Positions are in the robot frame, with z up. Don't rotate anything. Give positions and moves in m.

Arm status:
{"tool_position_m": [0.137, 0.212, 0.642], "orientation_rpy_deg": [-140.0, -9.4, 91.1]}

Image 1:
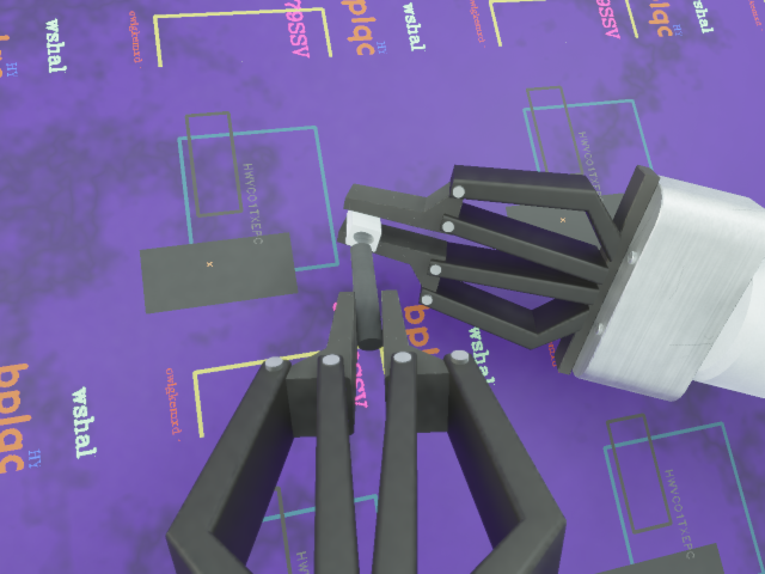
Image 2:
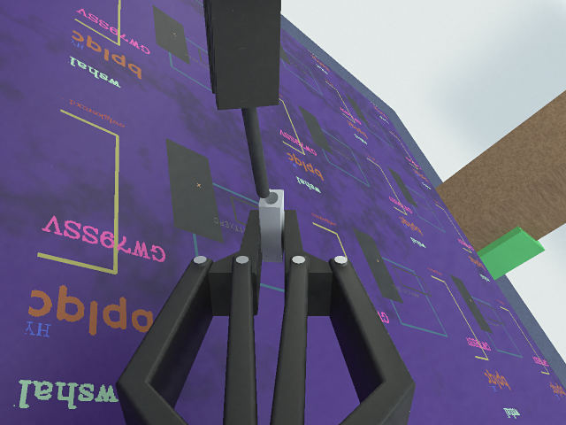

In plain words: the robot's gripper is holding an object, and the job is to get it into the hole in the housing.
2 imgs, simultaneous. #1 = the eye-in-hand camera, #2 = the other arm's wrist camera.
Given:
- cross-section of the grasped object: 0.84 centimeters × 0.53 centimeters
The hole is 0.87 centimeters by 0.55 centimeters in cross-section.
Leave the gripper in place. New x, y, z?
[0.137, 0.212, 0.642]

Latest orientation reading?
[-140.0, -9.4, 91.1]
